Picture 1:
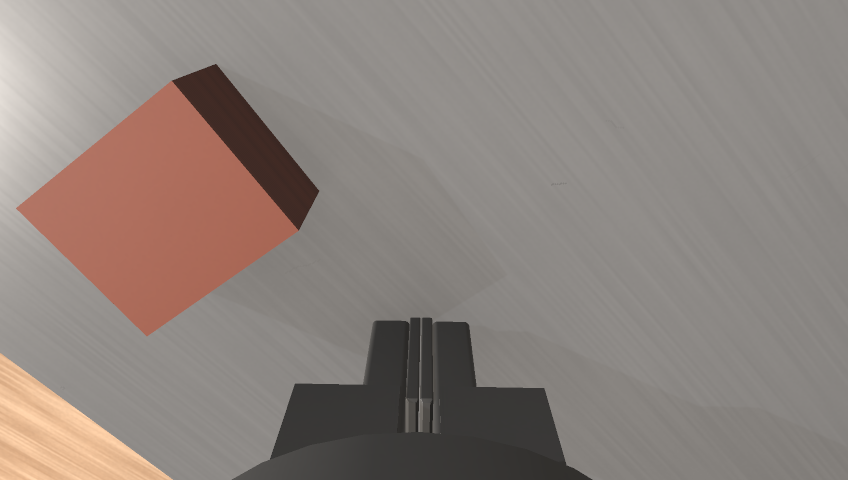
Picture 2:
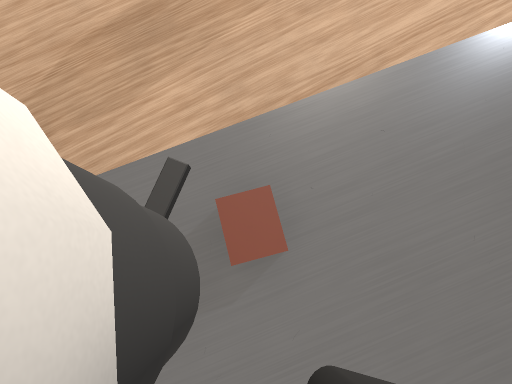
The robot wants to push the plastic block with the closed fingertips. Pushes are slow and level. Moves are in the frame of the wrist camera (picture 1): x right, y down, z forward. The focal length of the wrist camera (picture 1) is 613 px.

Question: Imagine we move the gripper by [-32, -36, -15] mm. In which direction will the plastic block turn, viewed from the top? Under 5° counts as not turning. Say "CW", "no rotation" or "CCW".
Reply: CCW
